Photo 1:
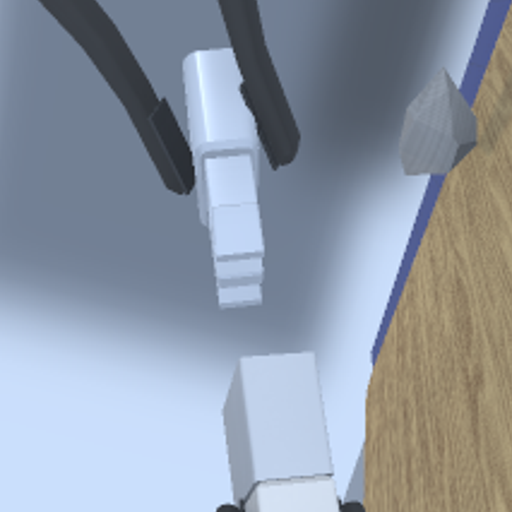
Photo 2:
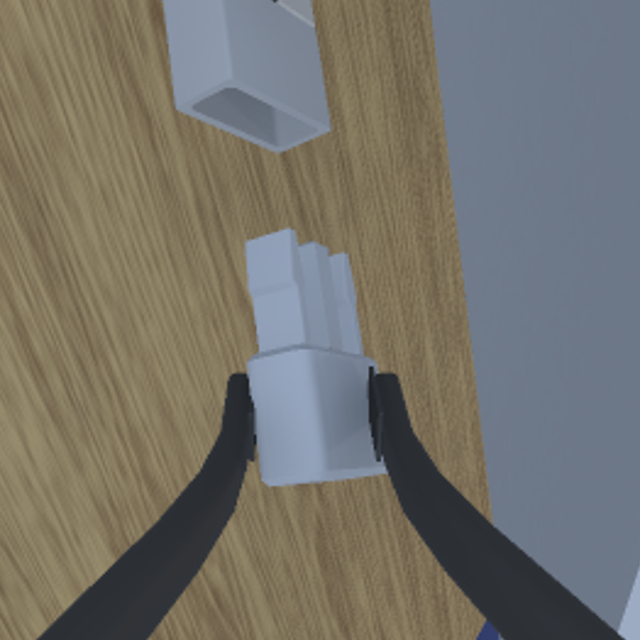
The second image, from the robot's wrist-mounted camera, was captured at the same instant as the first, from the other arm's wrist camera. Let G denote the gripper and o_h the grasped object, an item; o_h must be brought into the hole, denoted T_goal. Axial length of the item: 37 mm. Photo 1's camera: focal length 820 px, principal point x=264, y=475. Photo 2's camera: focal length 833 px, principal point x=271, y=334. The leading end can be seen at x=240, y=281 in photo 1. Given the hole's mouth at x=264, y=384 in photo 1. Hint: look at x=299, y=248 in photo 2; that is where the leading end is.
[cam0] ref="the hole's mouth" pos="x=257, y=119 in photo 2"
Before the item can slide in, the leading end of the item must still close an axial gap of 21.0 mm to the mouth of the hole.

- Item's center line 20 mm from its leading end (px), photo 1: x=226, y=179
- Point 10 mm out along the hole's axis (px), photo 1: x=256, y=327
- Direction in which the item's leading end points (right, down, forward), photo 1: [0.13, 0.97, -0.21]
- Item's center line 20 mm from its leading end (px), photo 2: x=316, y=371
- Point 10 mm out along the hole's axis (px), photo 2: x=265, y=177
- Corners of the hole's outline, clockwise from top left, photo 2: x=187, y=107, x=230, y=85, x=320, y=130, x=280, y=148
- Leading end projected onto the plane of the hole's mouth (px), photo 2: x=281, y=127
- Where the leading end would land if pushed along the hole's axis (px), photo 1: x=256, y=395

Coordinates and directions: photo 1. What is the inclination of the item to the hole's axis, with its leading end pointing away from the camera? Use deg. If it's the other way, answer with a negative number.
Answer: 0

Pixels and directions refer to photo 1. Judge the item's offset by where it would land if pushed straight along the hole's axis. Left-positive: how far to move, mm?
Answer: -1.7 mm

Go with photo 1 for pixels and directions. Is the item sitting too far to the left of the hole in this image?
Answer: Yes

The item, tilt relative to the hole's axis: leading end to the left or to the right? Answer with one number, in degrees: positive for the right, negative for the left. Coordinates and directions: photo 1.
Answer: 0

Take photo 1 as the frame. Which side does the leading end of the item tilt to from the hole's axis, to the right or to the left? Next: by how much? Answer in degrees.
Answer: 0°

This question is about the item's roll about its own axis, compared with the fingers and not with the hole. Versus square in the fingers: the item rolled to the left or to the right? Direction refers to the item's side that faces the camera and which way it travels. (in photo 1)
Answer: Right

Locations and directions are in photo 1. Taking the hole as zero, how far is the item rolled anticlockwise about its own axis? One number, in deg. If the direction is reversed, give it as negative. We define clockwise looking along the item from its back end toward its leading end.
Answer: -7

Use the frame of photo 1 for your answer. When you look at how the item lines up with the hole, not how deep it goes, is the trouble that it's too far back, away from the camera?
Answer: Yes

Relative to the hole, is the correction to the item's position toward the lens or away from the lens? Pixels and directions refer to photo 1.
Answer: Toward the lens
